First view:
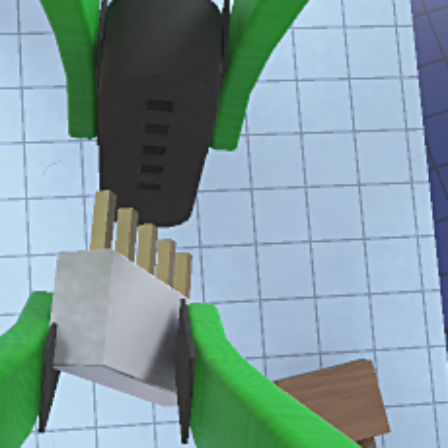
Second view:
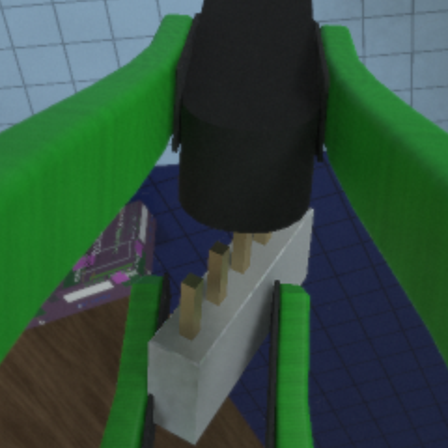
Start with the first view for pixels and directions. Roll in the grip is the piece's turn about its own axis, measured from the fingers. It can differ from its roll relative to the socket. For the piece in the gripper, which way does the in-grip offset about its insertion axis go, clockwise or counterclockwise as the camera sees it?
counterclockwise

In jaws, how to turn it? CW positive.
+26°

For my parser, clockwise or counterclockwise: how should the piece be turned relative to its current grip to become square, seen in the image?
clockwise

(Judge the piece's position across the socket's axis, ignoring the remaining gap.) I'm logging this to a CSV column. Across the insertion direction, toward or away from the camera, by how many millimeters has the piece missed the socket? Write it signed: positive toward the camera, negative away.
2.2

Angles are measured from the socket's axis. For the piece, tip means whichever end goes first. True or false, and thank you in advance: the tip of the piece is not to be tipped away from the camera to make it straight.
False

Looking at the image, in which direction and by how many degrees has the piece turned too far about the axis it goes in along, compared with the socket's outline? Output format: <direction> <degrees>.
counterclockwise 26

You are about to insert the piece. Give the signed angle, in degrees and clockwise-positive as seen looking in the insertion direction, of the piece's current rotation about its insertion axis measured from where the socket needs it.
-26°
